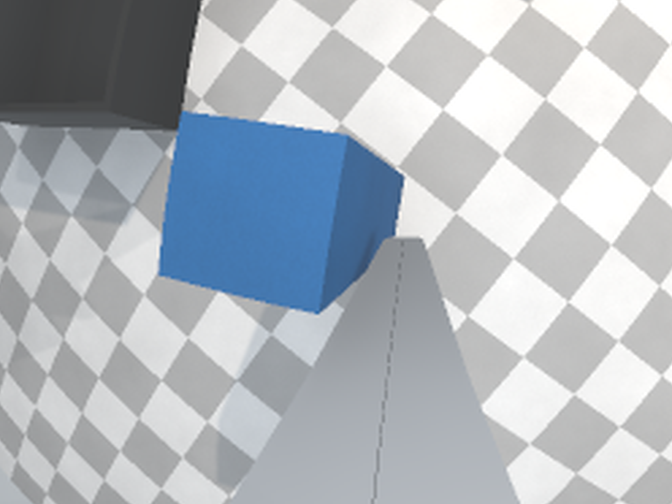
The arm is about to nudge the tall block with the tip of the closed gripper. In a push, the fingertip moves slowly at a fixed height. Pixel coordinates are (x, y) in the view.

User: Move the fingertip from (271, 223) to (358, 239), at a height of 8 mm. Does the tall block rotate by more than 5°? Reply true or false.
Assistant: true
